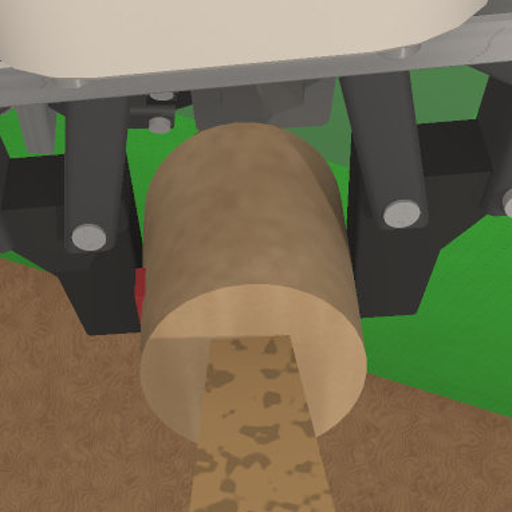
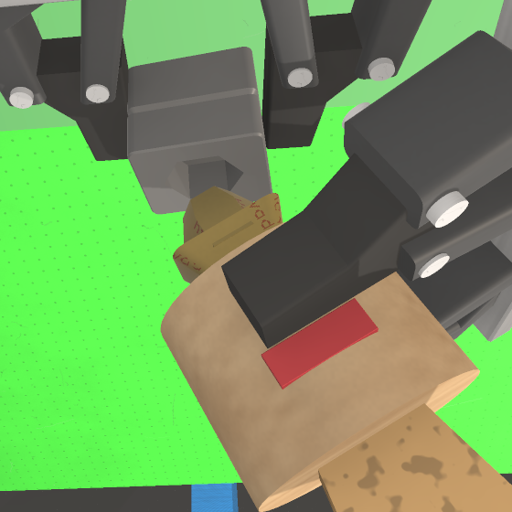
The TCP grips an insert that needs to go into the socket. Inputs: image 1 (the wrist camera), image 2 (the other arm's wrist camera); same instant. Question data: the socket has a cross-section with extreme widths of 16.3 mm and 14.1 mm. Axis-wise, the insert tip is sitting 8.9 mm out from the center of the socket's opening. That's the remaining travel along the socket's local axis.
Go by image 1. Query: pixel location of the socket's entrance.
(262, 96)
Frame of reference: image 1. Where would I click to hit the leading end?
(237, 145)
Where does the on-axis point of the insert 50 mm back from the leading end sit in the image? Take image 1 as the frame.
(252, 385)
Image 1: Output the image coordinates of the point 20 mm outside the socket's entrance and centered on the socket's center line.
(267, 207)
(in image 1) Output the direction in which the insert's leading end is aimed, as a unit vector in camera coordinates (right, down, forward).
[0.01, -0.78, 0.62]
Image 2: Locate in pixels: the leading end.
(206, 204)
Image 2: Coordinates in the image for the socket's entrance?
(203, 178)
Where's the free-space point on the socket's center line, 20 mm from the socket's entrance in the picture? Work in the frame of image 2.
(210, 268)
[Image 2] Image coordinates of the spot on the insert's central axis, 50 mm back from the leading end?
(374, 449)
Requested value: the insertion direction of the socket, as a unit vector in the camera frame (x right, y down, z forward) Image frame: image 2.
[-0.02, -0.84, 0.55]
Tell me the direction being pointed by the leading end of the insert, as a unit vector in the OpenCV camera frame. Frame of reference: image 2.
[-0.44, -0.70, 0.56]
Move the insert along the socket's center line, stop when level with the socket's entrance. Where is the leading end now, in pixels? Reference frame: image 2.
(203, 165)
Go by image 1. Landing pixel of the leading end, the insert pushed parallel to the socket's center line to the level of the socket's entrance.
(236, 96)
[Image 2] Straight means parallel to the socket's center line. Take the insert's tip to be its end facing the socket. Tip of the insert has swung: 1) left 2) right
1
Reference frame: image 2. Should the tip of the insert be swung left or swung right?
It should be swung right.
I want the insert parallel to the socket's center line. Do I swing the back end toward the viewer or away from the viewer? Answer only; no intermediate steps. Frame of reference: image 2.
away
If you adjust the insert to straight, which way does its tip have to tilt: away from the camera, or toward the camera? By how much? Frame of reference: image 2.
Toward the camera, 2 degrees
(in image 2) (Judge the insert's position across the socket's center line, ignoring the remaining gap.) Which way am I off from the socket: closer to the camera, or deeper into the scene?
Closer to the camera.
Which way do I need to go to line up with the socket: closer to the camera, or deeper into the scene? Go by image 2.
Deeper into the scene.
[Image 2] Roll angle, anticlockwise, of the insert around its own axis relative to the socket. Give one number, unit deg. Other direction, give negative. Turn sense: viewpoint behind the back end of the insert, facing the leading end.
+1
